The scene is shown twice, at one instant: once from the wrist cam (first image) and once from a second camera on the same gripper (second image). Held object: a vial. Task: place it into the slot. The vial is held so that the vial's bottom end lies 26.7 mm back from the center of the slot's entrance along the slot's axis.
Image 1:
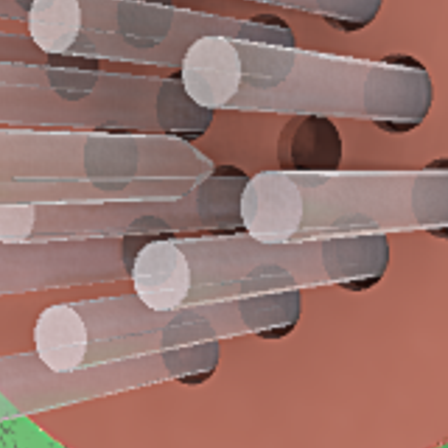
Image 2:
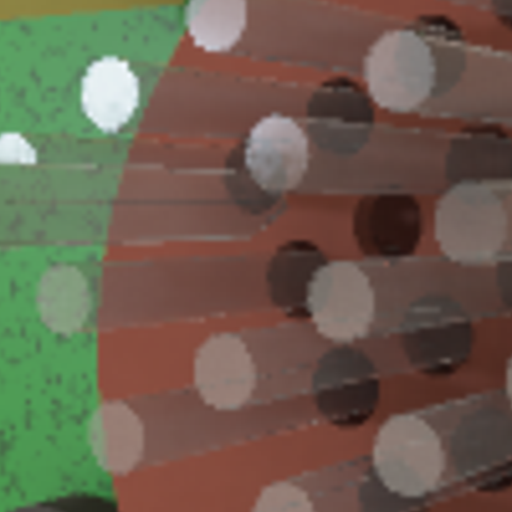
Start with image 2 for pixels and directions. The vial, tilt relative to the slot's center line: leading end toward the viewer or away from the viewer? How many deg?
0°

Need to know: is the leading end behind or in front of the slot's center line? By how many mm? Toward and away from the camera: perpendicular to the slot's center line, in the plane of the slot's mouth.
0.4 mm in front

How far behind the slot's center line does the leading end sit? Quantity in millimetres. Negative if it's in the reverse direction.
-0.4

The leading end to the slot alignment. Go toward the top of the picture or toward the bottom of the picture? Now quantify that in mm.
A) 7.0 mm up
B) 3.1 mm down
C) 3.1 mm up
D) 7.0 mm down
B
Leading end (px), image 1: [208, 167]
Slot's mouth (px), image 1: [308, 149]
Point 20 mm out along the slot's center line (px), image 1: [237, 147]
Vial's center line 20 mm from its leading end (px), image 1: [115, 167]
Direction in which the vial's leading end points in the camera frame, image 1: [0.41, 0.00, 0.91]
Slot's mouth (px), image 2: [387, 224]
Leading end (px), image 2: [281, 204]
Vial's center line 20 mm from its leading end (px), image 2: [180, 204]
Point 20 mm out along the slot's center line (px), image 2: [309, 226]
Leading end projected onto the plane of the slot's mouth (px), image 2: [389, 204]
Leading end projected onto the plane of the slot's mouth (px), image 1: [307, 167]

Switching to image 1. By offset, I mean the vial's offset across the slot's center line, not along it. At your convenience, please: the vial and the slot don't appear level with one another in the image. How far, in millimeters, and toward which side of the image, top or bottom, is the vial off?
Toward the bottom, 3.1 mm

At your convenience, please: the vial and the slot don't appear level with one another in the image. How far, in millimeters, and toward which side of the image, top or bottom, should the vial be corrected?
Toward the top, 3.1 mm
